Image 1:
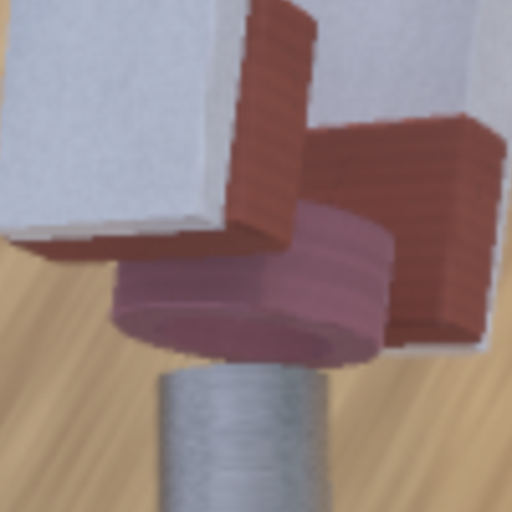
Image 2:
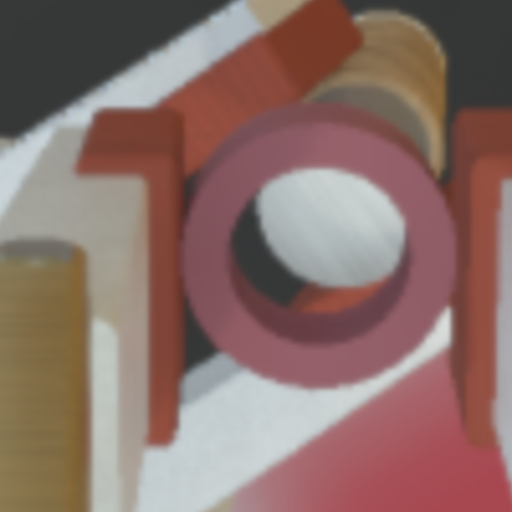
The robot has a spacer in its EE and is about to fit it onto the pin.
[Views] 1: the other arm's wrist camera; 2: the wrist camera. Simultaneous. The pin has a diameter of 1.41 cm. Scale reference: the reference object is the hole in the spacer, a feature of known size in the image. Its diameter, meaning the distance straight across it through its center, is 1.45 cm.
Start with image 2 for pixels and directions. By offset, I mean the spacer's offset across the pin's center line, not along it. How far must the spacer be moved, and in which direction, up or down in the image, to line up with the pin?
1.6 mm up
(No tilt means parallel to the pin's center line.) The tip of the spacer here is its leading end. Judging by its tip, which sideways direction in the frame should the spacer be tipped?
Right
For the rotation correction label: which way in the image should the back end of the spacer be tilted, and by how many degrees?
Left, 4.5°
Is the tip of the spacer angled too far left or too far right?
Too far left
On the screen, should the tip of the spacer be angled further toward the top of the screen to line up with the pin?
No
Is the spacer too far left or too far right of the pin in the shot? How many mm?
Left, 2.0 mm
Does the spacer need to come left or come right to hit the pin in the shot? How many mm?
Right, 2.0 mm
